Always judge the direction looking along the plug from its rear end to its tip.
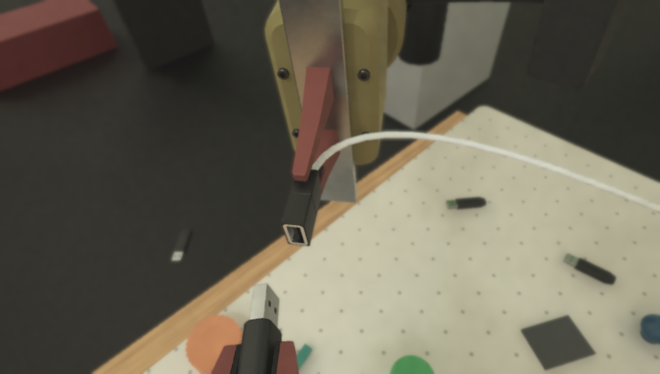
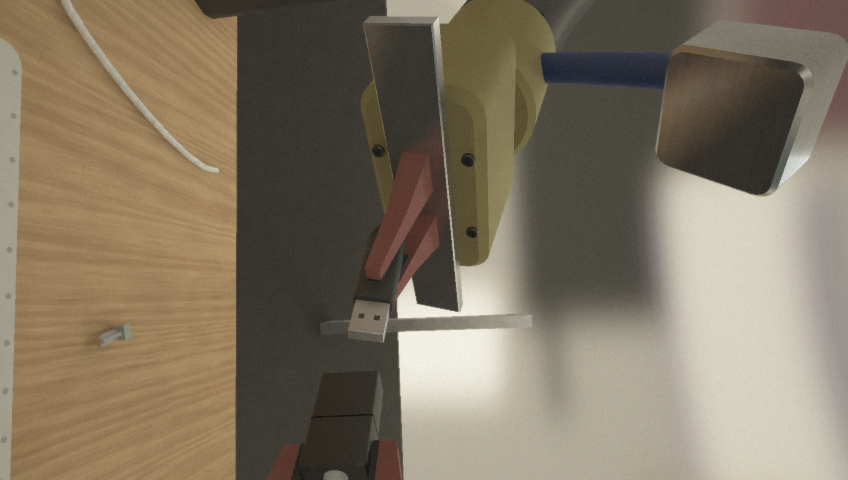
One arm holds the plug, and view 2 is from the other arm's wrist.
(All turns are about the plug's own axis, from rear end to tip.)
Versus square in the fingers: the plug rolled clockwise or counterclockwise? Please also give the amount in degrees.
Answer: 10° counterclockwise
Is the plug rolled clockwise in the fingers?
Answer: no
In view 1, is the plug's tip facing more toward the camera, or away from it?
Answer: away
